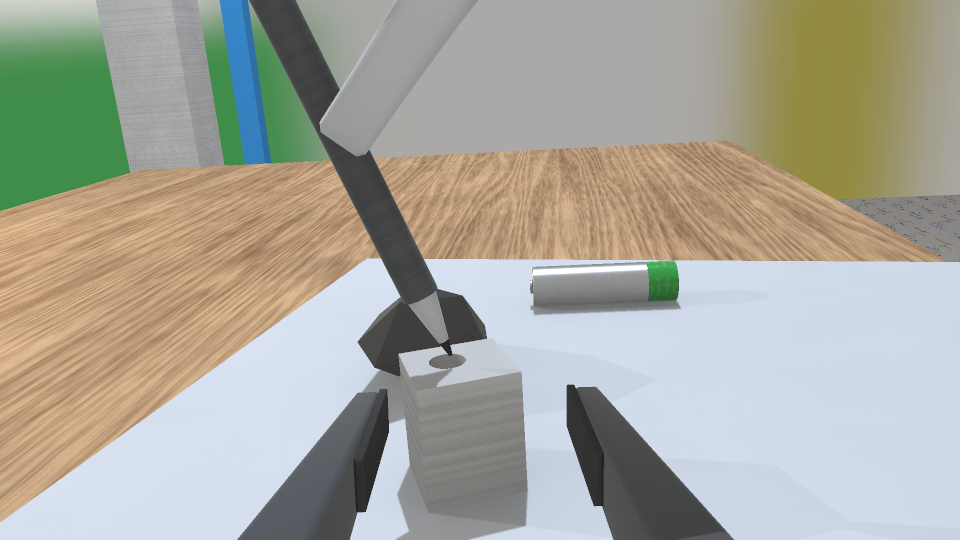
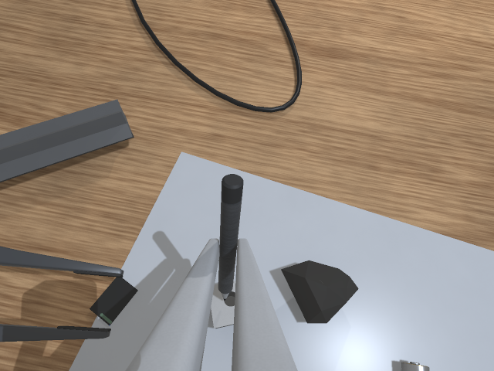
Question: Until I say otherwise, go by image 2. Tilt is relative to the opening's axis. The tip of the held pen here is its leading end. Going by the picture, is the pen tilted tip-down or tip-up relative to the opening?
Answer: tip-down

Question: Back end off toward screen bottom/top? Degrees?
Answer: Toward screen top, 21°

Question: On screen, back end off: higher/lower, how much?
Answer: Higher, 21°

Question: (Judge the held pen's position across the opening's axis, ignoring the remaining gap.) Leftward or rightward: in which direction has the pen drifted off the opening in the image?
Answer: Leftward

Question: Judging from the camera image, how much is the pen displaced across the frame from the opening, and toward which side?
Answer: 4.4 mm toward the left

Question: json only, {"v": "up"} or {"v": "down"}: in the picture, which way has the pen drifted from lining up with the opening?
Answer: {"v": "down"}

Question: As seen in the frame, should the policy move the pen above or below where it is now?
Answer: Above

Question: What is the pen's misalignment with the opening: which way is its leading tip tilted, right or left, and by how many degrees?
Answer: Left, 2 degrees
